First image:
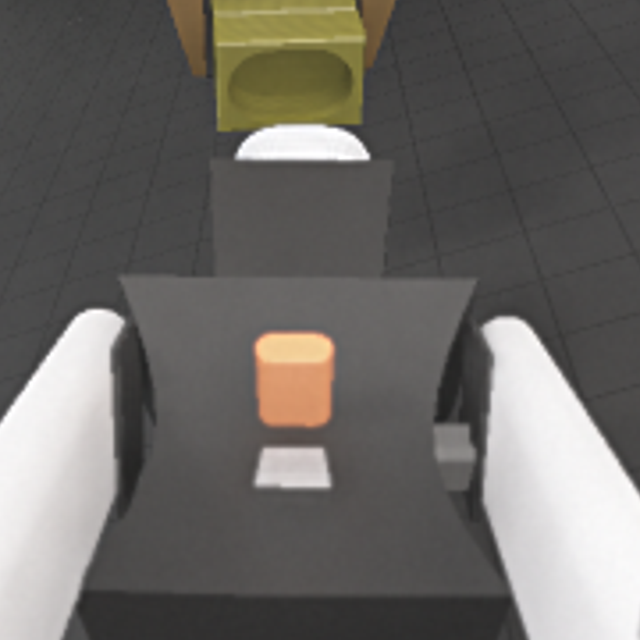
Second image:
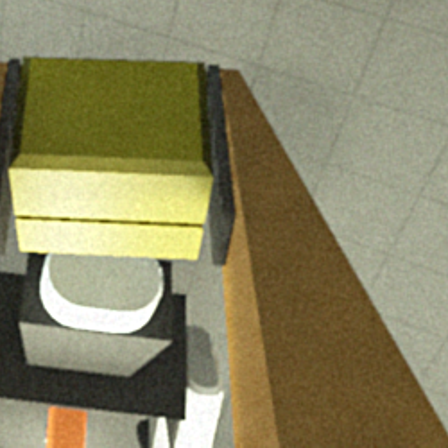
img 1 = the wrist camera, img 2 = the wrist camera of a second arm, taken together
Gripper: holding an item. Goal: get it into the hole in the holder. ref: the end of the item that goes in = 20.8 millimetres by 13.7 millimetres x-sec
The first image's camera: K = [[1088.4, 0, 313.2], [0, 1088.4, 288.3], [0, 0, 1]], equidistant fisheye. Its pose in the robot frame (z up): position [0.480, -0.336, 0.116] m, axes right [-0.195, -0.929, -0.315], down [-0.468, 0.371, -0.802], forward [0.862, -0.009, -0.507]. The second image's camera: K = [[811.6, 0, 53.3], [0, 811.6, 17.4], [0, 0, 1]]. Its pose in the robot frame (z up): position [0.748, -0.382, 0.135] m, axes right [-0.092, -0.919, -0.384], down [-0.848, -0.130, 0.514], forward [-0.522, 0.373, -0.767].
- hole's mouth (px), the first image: [291, 86]
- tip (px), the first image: [302, 159]
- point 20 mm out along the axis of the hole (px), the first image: [303, 155]
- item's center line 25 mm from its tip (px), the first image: [299, 274]
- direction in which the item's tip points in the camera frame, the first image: [0.01, -0.73, 0.68]
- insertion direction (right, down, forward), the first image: [-0.12, -0.69, 0.71]
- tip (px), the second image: [104, 272]
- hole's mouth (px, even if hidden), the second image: [109, 199]
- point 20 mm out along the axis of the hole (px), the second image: [107, 259]
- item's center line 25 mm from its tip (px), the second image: [87, 321]
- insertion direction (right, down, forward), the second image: [-0.04, -0.67, -0.74]
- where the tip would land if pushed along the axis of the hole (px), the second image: [105, 206]
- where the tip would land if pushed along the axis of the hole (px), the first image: [288, 80]

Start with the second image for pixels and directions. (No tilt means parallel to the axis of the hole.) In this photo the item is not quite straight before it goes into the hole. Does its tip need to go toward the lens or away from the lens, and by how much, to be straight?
Away from the lens, 3°

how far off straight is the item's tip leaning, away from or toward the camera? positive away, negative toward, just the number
-3°

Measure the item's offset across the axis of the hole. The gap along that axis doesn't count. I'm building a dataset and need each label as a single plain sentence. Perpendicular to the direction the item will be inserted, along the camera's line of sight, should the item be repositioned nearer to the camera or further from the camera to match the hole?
It should be repositioned further from the camera.

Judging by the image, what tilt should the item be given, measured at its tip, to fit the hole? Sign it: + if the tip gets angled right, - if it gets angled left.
-7°

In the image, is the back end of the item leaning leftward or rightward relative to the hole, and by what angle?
Leftward, 7°

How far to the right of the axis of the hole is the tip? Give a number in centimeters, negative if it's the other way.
-0.05

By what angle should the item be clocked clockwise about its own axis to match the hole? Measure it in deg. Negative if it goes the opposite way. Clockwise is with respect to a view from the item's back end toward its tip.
+1

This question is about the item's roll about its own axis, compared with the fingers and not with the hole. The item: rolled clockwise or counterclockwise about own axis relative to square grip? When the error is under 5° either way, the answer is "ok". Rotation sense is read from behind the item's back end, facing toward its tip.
ok

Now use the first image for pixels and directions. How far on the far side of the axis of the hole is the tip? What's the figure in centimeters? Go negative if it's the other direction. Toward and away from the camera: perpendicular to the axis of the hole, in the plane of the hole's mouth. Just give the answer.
-0.13
